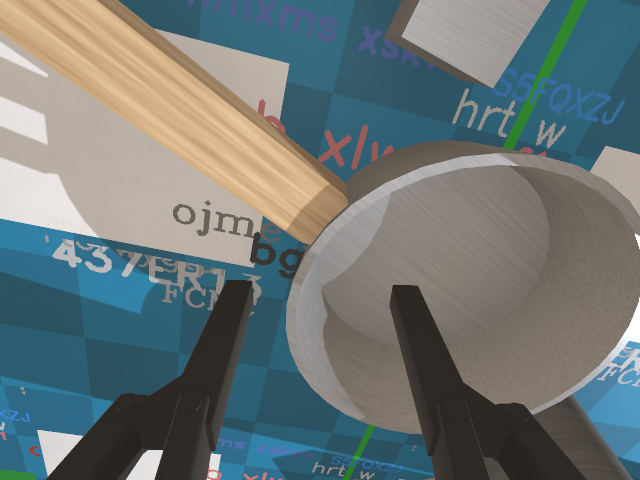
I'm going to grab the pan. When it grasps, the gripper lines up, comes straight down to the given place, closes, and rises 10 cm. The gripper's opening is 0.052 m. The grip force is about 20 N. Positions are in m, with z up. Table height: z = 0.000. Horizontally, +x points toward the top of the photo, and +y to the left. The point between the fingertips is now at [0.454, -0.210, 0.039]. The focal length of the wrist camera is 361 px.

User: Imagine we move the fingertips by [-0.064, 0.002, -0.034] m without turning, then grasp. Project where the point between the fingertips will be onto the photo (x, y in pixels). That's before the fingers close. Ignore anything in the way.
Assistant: [317, 349]

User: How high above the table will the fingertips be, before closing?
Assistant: 0.005 m

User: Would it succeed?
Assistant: No.

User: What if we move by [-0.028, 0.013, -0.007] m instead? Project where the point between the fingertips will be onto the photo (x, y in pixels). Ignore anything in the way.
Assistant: [290, 336]
